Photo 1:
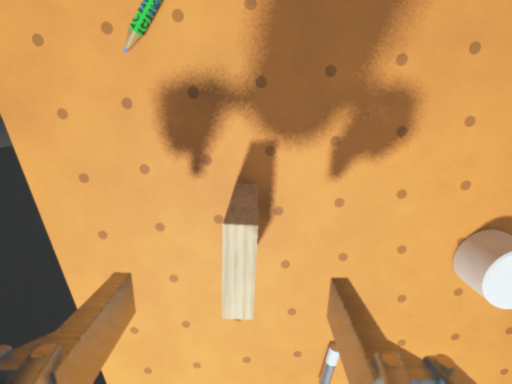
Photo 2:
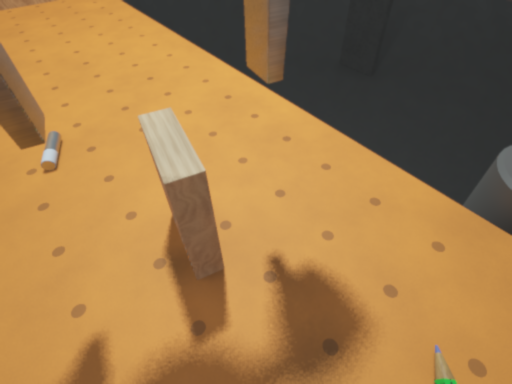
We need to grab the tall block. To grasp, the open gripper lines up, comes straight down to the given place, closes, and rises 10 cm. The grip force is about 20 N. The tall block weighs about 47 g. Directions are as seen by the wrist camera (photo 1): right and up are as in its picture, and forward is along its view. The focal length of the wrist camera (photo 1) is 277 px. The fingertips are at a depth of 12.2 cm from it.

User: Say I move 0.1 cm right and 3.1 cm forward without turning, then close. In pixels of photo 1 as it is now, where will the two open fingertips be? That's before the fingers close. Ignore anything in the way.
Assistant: (160, 272) and (315, 276)

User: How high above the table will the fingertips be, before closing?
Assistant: 7.2 cm

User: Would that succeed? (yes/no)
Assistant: yes

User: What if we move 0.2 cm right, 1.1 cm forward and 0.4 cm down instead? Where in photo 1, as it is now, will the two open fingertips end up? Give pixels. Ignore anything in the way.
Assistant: (148, 293) and (327, 297)

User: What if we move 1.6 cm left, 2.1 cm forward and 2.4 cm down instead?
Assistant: (120, 325) and (286, 329)

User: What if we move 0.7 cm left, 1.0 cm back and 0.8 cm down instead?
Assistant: (106, 320) and (318, 325)

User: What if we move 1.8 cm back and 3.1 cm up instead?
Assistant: (112, 228) and (341, 233)

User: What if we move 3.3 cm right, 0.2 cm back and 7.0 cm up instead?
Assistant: (208, 134) and (407, 139)

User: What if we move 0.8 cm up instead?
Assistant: (133, 275) and (328, 279)

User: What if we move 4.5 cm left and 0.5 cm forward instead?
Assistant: (41, 288) and (227, 293)

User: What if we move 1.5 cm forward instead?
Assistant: (147, 282) and (320, 286)
